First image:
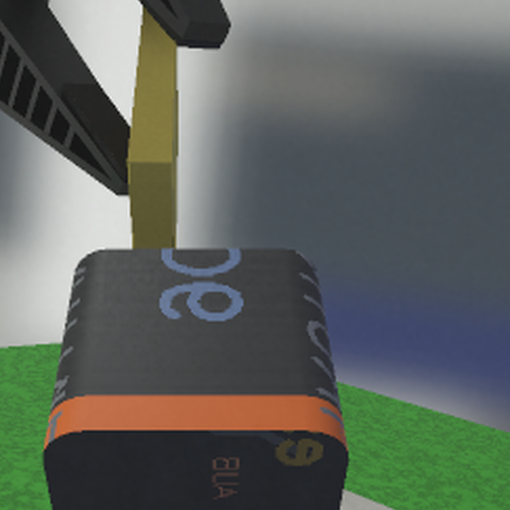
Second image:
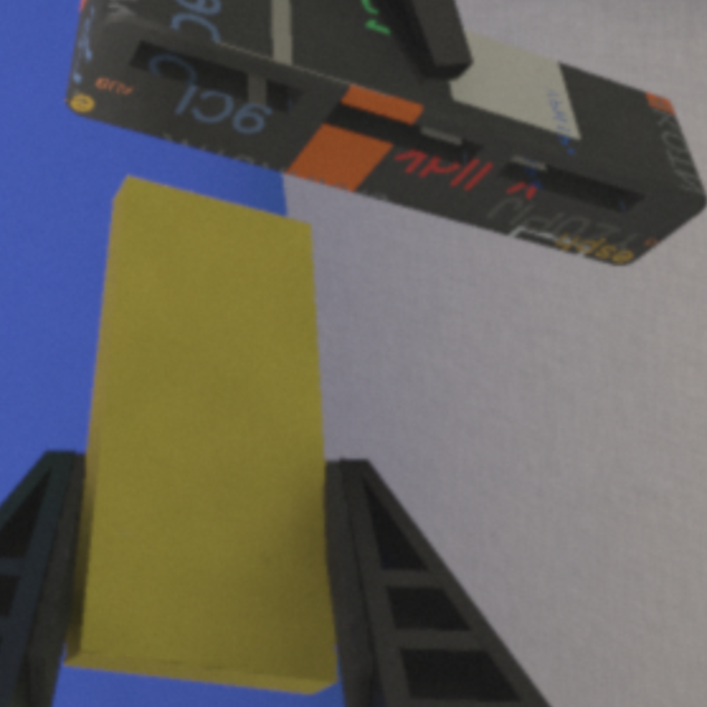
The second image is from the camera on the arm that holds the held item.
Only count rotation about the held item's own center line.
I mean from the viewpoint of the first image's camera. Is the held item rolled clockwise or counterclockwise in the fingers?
counterclockwise

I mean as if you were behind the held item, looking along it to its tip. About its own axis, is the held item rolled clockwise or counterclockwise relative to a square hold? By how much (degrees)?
21° clockwise
